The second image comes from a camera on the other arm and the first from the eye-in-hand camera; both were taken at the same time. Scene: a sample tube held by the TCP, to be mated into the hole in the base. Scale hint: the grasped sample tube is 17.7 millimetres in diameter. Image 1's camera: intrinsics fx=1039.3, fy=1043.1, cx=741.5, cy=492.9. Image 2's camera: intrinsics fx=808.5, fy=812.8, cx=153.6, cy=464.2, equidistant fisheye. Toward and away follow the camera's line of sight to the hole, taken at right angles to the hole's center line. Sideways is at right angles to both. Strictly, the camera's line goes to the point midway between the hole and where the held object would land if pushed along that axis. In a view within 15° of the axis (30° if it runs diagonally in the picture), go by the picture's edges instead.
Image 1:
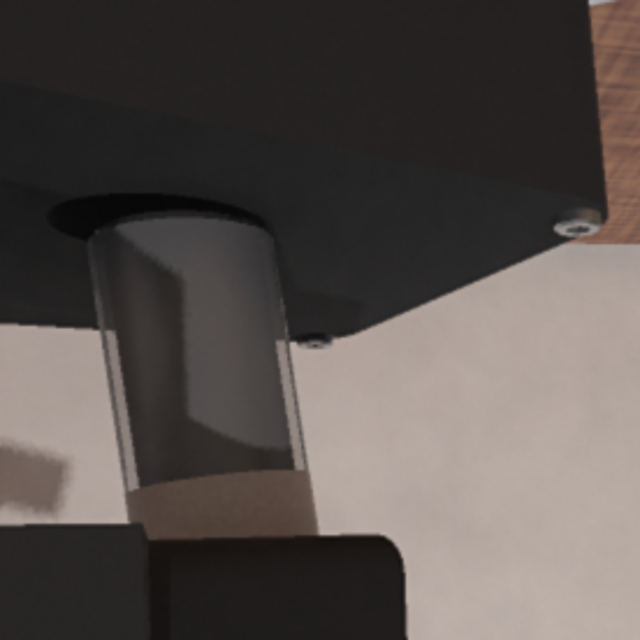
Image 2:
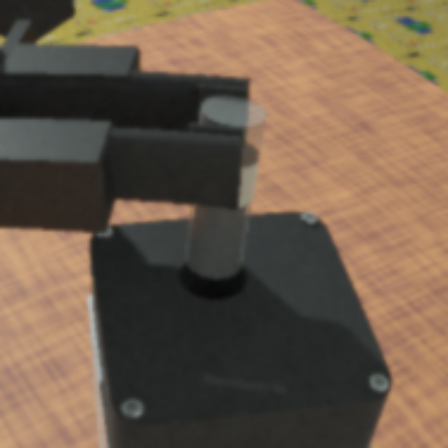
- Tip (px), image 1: x=182, y=235
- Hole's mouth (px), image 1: x=161, y=225
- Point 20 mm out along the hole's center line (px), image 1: x=175, y=407
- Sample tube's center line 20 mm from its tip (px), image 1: x=210, y=420
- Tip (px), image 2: x=213, y=262
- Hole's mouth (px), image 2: x=213, y=276
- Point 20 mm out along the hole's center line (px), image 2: x=217, y=226
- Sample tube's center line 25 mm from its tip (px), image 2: x=222, y=196
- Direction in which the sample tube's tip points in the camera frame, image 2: [-0.06, 0.60, 0.80]
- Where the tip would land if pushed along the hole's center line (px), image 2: x=212, y=267
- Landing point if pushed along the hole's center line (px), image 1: x=180, y=216
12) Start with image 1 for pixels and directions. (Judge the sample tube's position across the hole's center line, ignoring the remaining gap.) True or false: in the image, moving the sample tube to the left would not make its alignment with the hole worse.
True
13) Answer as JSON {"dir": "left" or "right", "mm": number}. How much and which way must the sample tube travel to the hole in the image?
{"dir": "left", "mm": 1.9}
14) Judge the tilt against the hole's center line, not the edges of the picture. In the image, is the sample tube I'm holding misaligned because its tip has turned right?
No
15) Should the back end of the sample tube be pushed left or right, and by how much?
Left, 3.8°
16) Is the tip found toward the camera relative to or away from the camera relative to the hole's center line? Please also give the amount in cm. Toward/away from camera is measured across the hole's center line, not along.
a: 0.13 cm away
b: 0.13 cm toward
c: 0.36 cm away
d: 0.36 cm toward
d
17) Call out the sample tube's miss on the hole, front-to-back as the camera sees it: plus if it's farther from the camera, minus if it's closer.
-3.6 mm
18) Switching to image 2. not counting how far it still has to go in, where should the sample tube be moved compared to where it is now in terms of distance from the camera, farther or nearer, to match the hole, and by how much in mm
nearer, 4.1 mm
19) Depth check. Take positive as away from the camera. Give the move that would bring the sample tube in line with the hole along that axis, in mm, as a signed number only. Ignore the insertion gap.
-4.1
